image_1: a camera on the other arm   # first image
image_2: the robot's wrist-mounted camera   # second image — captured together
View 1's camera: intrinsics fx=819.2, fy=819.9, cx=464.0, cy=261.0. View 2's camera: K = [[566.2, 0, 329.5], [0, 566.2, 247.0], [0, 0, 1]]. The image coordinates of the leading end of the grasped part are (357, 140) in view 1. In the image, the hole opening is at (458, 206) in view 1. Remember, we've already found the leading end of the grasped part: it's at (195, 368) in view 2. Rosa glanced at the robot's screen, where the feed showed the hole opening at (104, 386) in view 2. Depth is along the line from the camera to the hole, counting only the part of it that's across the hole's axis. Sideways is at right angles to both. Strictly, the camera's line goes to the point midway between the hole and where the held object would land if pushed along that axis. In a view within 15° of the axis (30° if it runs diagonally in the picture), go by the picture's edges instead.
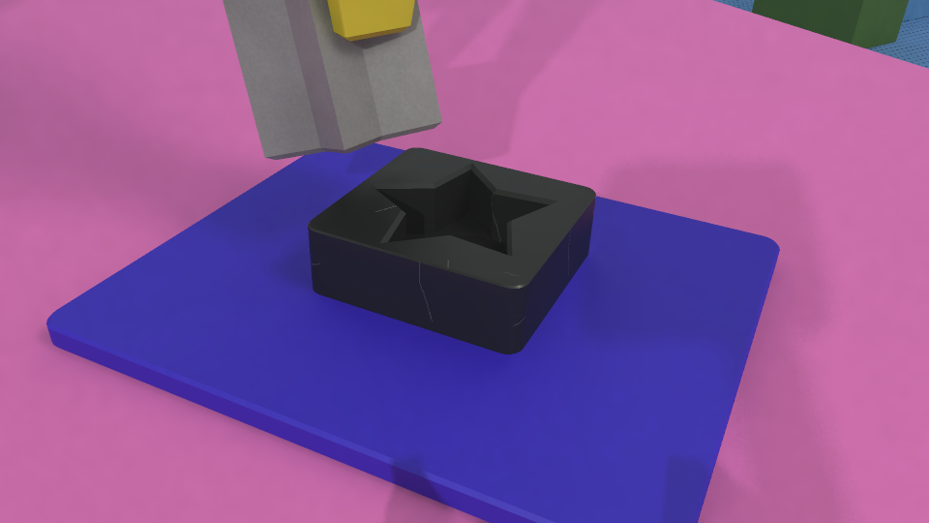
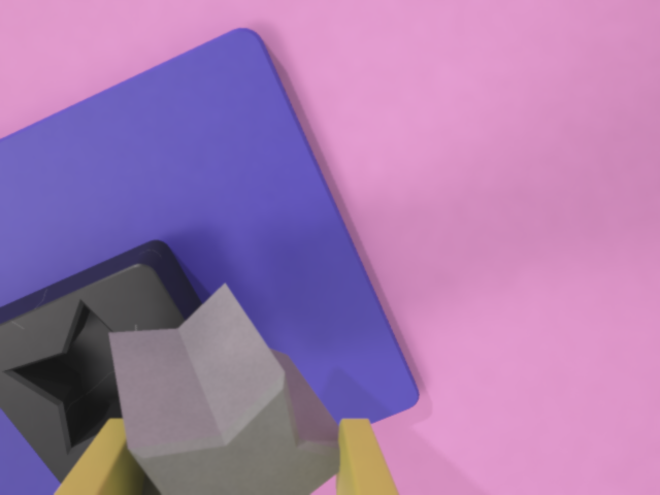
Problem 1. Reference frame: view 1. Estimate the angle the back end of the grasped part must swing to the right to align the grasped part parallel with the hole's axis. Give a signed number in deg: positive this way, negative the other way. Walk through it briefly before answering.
Leading end at (357, 140)
30 mm back along its center line: (328, 14)
If it were straight, that would be at (352, 17)
The difference has a component of 27.5 px to the left
At about 4.39 px/mm, that's 27.5 / 4.39 = 6.3 mm
Its back end leans asin(6.3 / 30) = 12° that way, so its leading end points to the right
Answer: 12
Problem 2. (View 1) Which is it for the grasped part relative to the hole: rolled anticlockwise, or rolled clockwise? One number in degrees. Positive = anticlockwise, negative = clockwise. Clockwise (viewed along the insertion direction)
-26
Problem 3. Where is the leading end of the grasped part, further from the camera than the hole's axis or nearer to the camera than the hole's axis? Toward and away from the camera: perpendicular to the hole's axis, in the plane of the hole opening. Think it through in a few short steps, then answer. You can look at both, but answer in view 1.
View 1: leading end at (357, 140), hole at (458, 206)
View 2: leading end at (195, 368), hole at (104, 386)
Let g be the gap along the axis, d the offset away from view 1's camera, and s the offset to the right in view 1
s ≈ -24.3 mm
In view 1 it looks 15.3 mm out along the axis: 0.88 g + 0.47 d + 0.03 s = 15.3
In view 2 it looks 16.7 mm across the axis (right is positive): 0.99 d - 0.13 s = 16.7
Solving: g = 10.9 mm, d = 13.7 mm
Answer: further
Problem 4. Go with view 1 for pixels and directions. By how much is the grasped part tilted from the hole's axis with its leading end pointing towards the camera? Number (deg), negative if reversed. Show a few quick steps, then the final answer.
If it were straight, the grasped part would be seen about 66° from end-on
It's seen about 83° from end-on
Its back end leans 83 - 66 = 17° further from the camera, so its leading end points nearer to the camera
Answer: 17
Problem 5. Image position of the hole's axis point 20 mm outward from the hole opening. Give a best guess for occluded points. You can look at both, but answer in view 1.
(461, 128)
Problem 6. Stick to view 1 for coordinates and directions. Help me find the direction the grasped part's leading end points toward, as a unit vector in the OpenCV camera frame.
[0.19, 0.94, 0.28]
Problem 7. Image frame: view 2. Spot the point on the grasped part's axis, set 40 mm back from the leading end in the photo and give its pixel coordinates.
(243, 484)
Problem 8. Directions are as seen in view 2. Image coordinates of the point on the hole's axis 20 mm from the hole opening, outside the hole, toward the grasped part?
(77, 437)
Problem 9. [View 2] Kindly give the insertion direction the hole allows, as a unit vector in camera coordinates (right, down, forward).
[-0.07, -0.35, 0.93]
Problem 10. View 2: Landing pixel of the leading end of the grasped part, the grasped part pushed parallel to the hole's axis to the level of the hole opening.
(202, 345)
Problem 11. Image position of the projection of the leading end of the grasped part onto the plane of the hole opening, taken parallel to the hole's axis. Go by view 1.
(359, 180)
